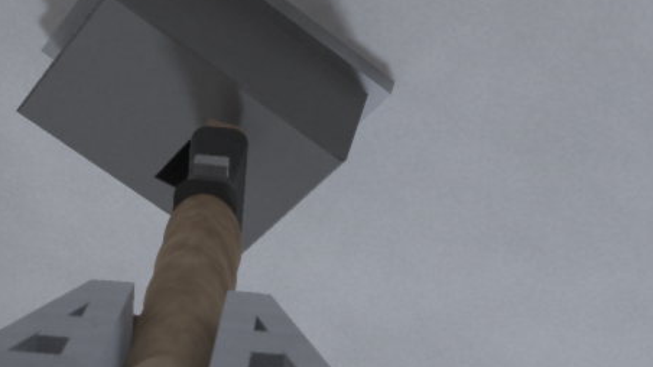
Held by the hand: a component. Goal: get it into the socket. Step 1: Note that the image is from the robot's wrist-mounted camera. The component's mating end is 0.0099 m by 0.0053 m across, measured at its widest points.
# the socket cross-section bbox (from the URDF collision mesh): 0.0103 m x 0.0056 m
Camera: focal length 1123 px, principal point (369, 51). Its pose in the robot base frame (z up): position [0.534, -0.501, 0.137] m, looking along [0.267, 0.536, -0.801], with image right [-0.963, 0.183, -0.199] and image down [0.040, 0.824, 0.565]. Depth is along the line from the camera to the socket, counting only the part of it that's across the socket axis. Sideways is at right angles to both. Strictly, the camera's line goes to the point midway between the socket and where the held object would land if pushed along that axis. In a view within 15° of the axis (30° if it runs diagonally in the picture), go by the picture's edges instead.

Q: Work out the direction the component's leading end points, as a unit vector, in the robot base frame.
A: [0.26, 0.22, -0.94]
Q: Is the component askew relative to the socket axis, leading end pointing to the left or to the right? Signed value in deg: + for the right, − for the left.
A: -5
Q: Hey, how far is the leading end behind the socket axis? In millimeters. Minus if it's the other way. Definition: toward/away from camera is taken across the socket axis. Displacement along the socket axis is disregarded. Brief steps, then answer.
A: Leading end at (225, 151), socket at (187, 169)
Gap along the axis ≈ 3.3 mm
Pushed straight in, it lands at (232, 136)
Its miss has a component of 49.2 px toward the viewer
Scale that way ≈ 4.93 px/mm
Offset = 49.2 / 4.93 = 10.0 mm
=> -10.0
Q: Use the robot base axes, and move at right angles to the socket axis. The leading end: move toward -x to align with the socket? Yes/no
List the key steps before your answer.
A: Move to the right ≈ -3.8 mm, along [-0.82, 0.57, 0.00]
Move away from the viewer ≈ 10.0 mm, along [0.57, 0.82, 0.00]
x: -3.8 × -0.82 + 10.0 × 0.57 = 8.8 mm
=> No
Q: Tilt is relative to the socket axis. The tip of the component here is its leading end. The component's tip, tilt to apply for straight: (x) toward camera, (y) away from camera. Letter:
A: x
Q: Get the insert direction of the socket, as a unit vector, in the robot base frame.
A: [0.00, 0.00, -1.00]
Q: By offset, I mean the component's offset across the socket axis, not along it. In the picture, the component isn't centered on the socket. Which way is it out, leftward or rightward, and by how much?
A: Rightward, 3.8 mm
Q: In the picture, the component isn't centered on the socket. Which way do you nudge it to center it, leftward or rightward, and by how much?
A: Leftward, 3.8 mm
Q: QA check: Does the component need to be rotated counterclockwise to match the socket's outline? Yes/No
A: No
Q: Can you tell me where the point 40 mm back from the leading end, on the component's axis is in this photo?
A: (187, 309)
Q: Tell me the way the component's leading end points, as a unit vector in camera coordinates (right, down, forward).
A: [-0.02, -0.34, 0.94]
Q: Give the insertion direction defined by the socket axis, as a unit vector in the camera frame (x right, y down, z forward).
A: [0.20, -0.57, 0.80]
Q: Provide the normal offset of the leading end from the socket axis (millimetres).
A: 10.7 mm
